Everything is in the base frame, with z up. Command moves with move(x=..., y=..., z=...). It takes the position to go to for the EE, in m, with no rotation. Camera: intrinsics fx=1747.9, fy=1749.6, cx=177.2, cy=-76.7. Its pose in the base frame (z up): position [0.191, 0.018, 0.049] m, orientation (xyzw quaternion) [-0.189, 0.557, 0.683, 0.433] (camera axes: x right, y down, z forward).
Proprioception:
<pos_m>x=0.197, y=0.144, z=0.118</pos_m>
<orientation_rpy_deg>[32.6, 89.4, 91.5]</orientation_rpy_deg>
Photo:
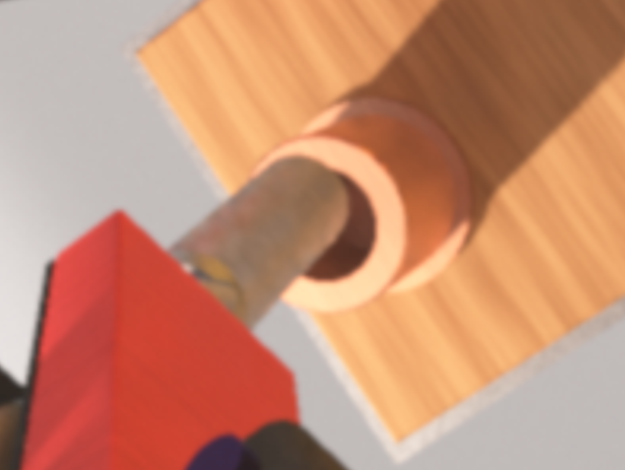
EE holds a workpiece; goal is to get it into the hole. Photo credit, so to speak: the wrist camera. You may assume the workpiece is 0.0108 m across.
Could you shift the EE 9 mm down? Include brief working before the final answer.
Now at x=0.197, y=0.144, z=0.118
Move by x=0.000, y=0.000, z=-0.009
x: 0.197 + 0.000 = 0.197
y: 0.144 + 0.000 = 0.144
z: 0.118 - 0.009 = 0.109
Answer: move(x=0.197, y=0.144, z=0.109)
